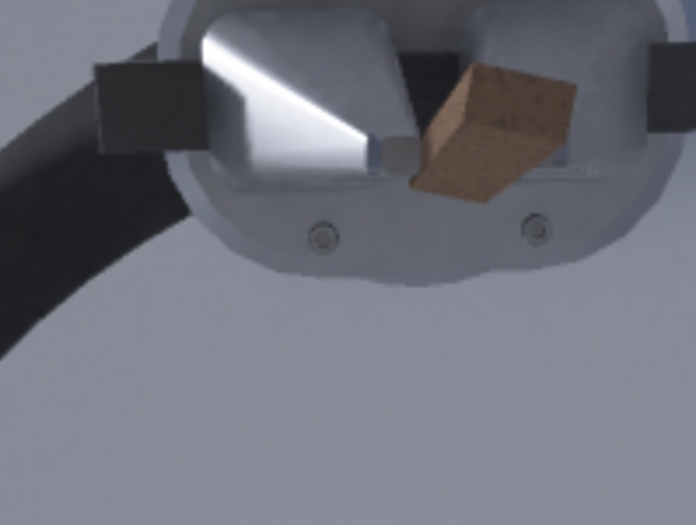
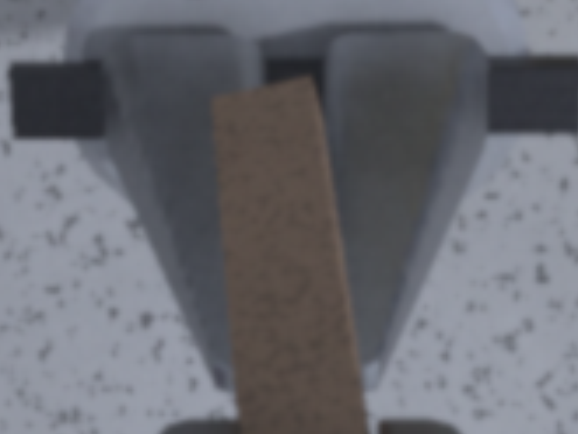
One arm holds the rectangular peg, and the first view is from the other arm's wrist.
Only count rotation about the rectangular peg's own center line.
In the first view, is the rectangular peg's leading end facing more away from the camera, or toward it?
Toward
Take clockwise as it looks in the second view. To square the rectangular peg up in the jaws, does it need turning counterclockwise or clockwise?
Clockwise
